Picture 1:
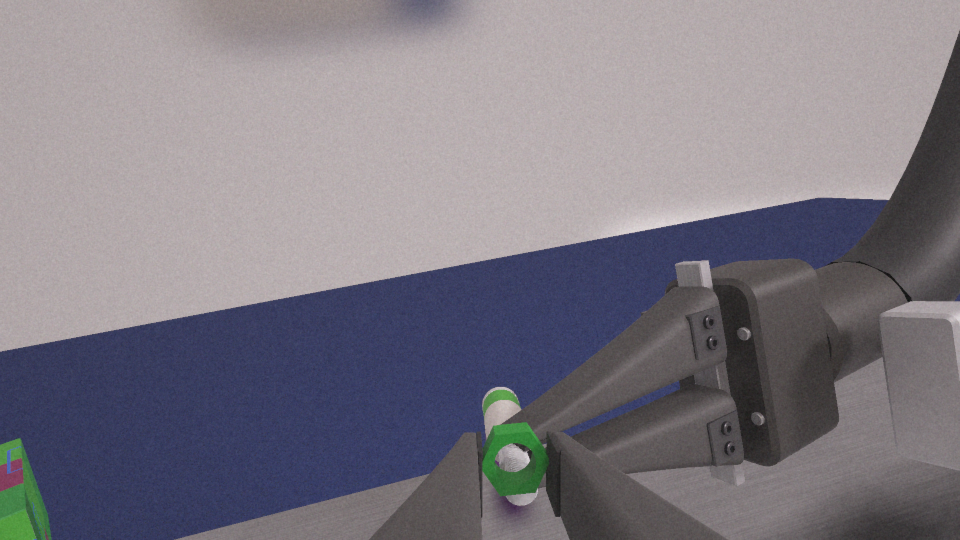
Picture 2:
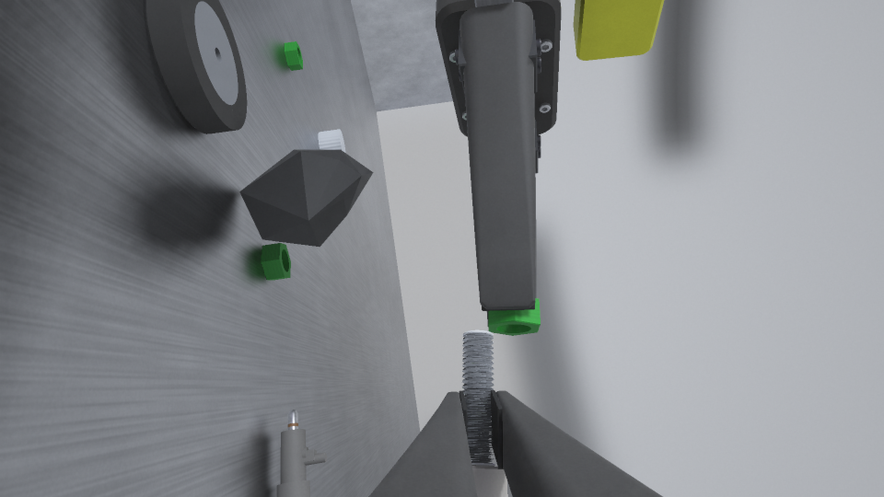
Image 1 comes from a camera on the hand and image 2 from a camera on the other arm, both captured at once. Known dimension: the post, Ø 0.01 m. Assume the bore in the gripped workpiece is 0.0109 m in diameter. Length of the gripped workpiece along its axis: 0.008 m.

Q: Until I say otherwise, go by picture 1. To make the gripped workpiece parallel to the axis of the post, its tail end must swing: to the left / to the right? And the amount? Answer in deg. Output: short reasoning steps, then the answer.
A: Leading end at [512, 452]
10 mm back along its center line: [515, 466]
If it were straight, that would be at [515, 466]
The difference has a component of 0.2 px to the right
At about 3.89 px/mm, that's 0.2 / 3.89 = 0.1 mm
Its tail end leans asin(0.1 / 10) = 1° that way, so its leading end points to the left
Final answer: Left, 1 deg
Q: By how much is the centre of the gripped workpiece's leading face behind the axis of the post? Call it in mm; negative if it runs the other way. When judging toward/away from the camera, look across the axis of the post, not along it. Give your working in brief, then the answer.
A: Picture 1: leading end at [512, 452], post at [521, 489]
Picture 2: leading end at [513, 328], post at [478, 333]
Let g be the gap along the axis, d the offset away from picture 1's camera, and s the offset to the right in picture 1
s ≈ 0.0 mm
In picture 1 it looks -9.6 mm out along the axis: 0.41 g + 0.91 d = -9.6
In picture 2 it looks 1.7 mm out along the axis: 0.97 g + 0.03 d + 0.25 s = 1.7
Solving: g = 2.1 mm, d = -11.5 mm
Final answer: -11.5
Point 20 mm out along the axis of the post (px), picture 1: [529, 524]
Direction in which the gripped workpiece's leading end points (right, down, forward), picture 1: [-0.03, -0.01, 1.00]
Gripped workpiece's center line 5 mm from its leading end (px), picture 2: [513, 313]
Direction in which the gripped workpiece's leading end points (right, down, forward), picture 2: [-0.03, 0.91, -0.41]
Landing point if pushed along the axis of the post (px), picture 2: [514, 335]
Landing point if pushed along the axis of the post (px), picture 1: [511, 449]
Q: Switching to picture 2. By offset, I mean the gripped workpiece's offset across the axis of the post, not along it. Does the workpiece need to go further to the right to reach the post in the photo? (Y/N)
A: N
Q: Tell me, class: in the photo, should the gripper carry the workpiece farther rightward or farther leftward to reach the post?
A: It should carry it farther leftward.
